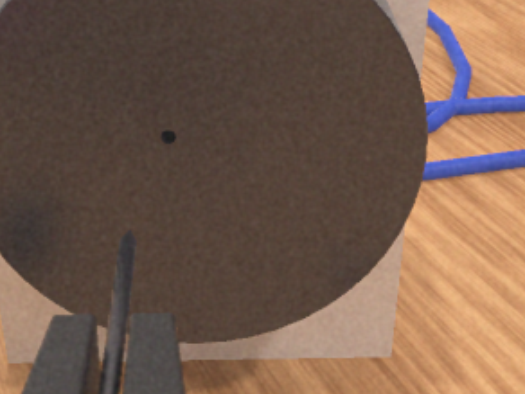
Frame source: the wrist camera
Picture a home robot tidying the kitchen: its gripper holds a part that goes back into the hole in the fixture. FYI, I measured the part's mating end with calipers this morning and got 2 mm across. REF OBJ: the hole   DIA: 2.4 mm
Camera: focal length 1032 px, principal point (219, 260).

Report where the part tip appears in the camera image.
(129, 230)

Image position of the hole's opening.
(168, 136)

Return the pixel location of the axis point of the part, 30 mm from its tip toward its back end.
(111, 372)

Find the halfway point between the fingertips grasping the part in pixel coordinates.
(115, 356)

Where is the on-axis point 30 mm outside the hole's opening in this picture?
(162, 238)

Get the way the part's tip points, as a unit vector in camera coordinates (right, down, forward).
[-0.02, -0.48, 0.88]

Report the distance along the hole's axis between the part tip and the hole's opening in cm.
4.20 cm

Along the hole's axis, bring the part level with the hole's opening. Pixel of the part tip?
(145, 86)

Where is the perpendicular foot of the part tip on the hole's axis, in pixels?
(159, 289)

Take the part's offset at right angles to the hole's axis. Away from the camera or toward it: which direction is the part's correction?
Away from the camera.

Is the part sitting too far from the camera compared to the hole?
No

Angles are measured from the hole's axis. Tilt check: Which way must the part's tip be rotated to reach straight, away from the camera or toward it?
The tip must be rotated 5° toward the camera.
